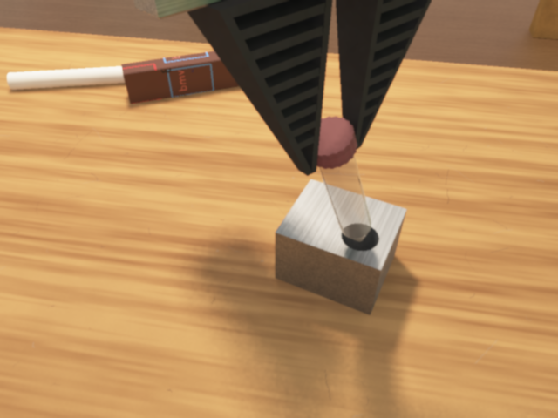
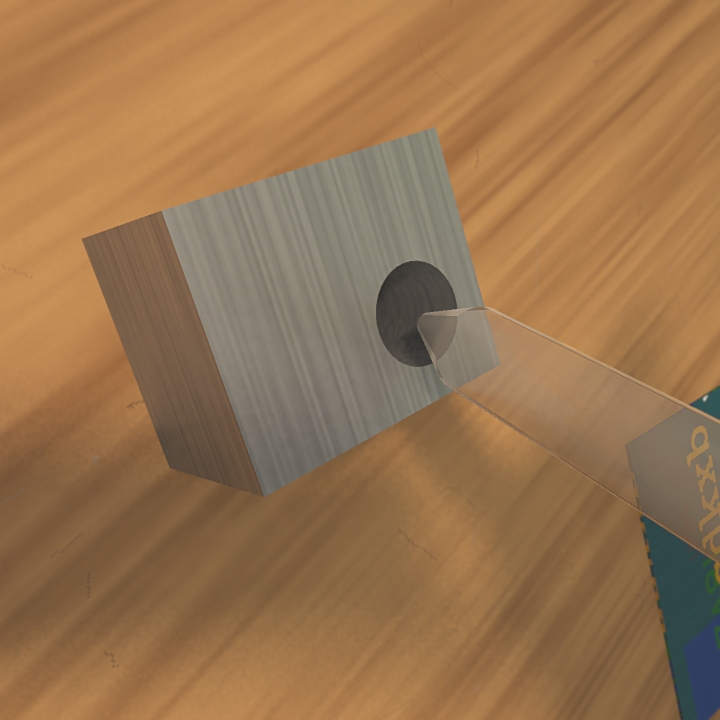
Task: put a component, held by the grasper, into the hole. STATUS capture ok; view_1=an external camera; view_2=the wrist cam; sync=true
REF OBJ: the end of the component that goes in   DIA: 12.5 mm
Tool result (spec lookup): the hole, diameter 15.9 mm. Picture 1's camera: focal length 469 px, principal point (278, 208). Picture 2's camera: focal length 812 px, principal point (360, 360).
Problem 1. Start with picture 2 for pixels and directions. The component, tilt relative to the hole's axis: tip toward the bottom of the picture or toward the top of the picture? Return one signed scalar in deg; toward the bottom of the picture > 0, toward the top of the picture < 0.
-20.5
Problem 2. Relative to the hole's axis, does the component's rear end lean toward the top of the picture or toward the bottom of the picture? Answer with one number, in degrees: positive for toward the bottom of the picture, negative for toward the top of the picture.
20.5
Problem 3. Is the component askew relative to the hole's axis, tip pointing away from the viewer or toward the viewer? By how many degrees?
away, 3.5 degrees
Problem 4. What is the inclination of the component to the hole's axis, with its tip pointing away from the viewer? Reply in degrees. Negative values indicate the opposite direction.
3.5
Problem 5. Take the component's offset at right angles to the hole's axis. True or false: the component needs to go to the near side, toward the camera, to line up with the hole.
True
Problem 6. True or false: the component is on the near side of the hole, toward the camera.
False
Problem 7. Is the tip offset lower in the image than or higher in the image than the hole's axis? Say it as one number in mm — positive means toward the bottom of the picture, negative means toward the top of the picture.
1.3
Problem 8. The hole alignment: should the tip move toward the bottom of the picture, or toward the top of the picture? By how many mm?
up, 1.3 mm
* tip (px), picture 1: (359, 238)
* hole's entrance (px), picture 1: (360, 236)
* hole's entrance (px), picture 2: (418, 313)
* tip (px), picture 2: (425, 322)
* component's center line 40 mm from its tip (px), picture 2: (633, 441)
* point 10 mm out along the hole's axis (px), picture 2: (464, 311)
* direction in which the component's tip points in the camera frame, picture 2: [-0.52, -0.37, 0.78]
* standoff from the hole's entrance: 0.7 mm
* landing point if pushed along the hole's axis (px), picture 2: (422, 322)
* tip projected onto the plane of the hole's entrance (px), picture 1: (359, 239)
